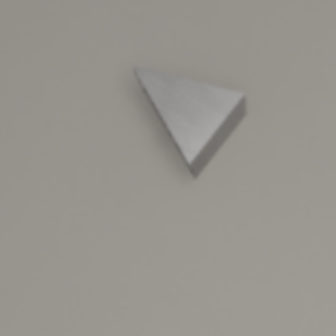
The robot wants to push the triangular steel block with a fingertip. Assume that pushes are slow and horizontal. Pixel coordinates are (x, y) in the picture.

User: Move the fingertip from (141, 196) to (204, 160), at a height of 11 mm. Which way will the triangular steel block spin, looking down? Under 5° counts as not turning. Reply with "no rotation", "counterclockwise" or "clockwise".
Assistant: counterclockwise
